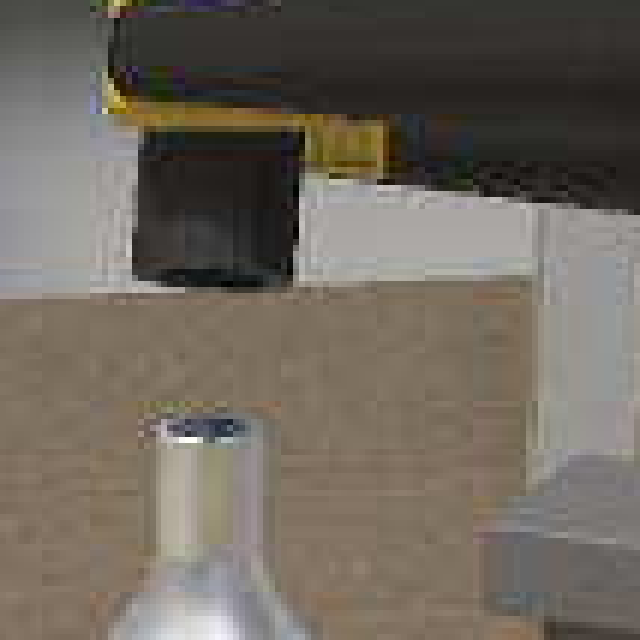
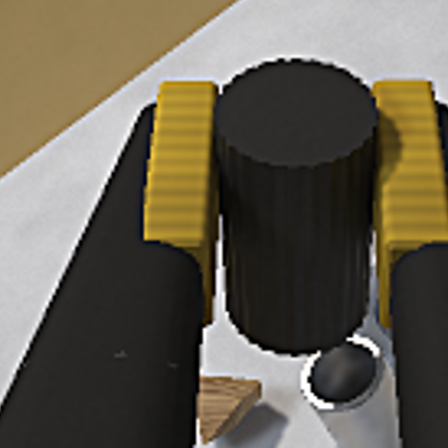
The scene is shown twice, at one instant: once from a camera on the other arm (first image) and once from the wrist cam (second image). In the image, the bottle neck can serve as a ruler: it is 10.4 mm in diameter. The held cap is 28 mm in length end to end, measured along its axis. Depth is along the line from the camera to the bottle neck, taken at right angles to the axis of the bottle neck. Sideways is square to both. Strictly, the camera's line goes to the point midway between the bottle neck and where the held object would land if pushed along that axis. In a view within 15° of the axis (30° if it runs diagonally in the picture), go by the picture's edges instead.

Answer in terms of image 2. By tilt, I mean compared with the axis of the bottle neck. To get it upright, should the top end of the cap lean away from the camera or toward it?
away

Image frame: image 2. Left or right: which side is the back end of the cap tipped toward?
Right

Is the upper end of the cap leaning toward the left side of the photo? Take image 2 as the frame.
No
